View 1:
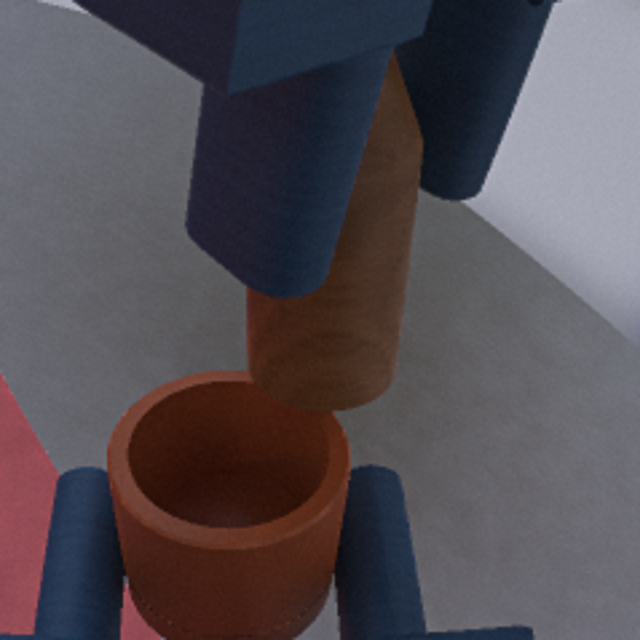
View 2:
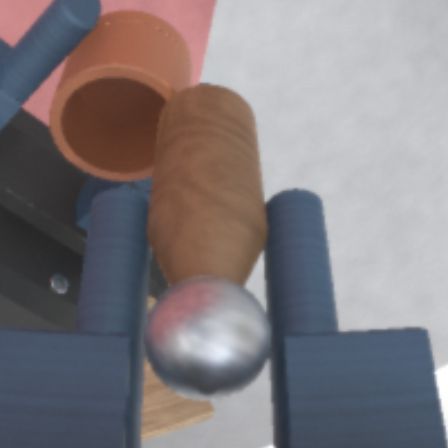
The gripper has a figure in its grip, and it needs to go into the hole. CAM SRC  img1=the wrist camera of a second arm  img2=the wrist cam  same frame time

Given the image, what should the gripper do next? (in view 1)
Move the figure 10.3 mm left and 13.5 mm closer to the camera. Then push it straight in.
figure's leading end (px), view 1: (321, 364)
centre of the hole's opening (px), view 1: (228, 448)
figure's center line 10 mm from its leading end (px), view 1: (325, 296)
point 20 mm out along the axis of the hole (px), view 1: (227, 302)
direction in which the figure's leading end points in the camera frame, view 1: [0.03, 0.79, 0.62]
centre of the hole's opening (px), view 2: (118, 127)
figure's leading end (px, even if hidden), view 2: (207, 125)
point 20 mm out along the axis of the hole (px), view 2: (105, 196)
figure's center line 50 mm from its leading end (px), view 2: (207, 339)
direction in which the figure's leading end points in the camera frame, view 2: [-0.01, -0.51, 0.86]
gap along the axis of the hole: 1.4 mm
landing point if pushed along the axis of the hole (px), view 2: (207, 121)
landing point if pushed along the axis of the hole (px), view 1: (320, 372)
